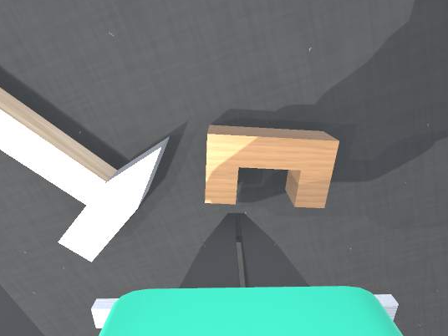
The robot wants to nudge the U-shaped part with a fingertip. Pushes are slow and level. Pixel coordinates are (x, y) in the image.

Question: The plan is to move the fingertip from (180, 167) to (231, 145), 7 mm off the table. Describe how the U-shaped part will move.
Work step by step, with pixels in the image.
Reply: In the image, it goes mostly right.
The center of mass is at (266, 160).
The push's line passes above the center of mass.
Pushing right, above the center of mass, turns it clockwise.
Answer: It slides, and turns clockwise by about 10° (seen from above).
